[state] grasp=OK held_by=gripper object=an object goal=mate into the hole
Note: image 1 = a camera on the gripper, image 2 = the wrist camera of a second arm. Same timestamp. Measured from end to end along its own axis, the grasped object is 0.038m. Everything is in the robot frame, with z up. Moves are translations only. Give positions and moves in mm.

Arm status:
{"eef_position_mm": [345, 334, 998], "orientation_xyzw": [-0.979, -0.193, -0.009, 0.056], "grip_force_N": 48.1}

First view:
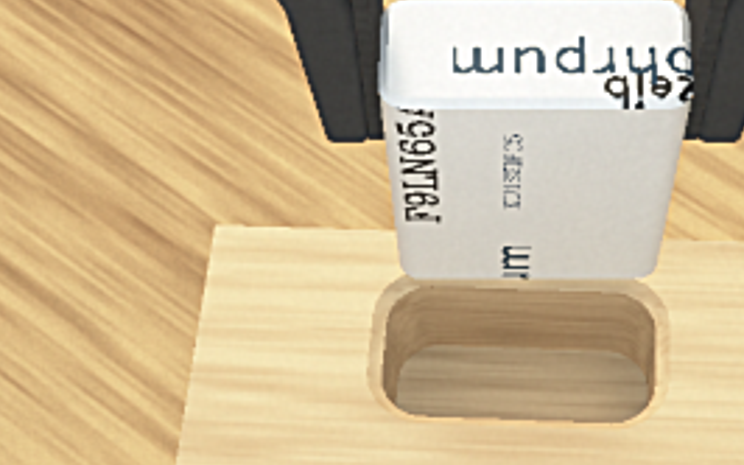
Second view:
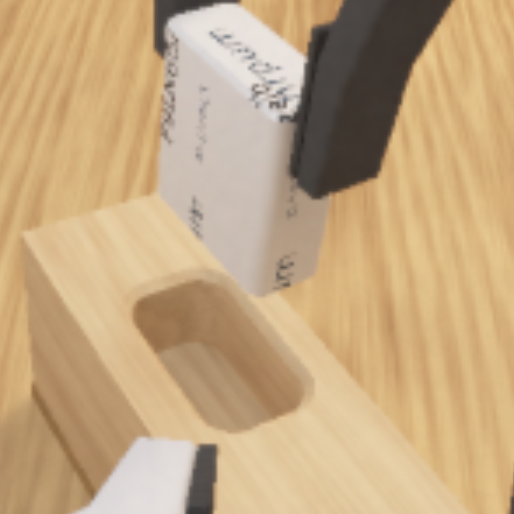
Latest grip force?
48.1 N

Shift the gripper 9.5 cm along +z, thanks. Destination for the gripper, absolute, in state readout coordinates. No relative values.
[345, 334, 1093]
